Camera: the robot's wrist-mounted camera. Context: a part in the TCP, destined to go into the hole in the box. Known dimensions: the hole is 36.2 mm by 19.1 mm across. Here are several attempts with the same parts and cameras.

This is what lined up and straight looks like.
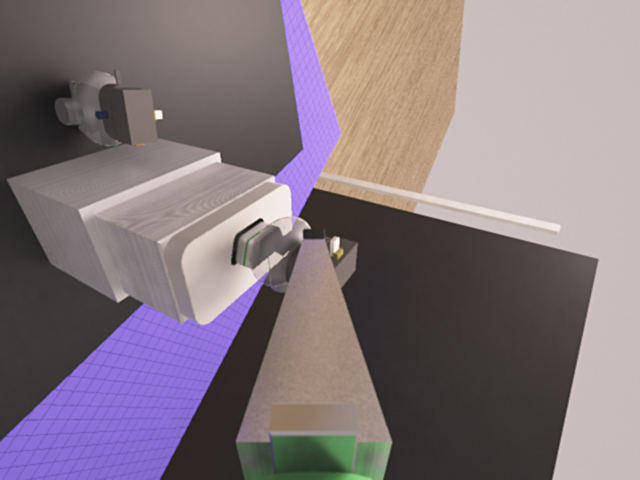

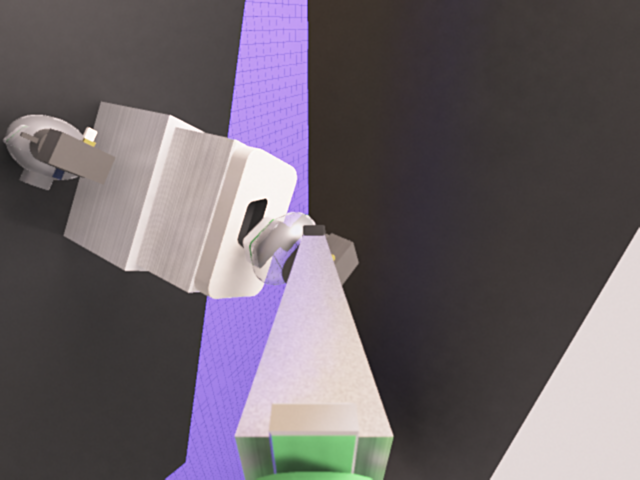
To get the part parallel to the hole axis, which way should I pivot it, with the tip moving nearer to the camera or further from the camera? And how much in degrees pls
6° nearer
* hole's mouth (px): (251, 224)

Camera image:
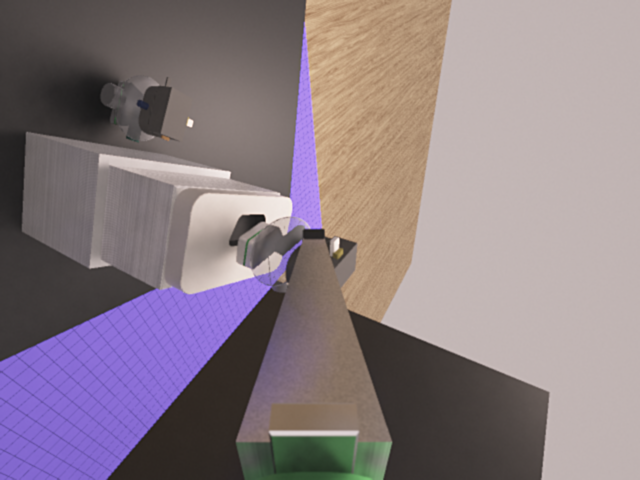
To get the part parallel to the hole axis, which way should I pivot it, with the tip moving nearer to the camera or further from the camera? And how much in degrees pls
0°
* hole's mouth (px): (250, 229)
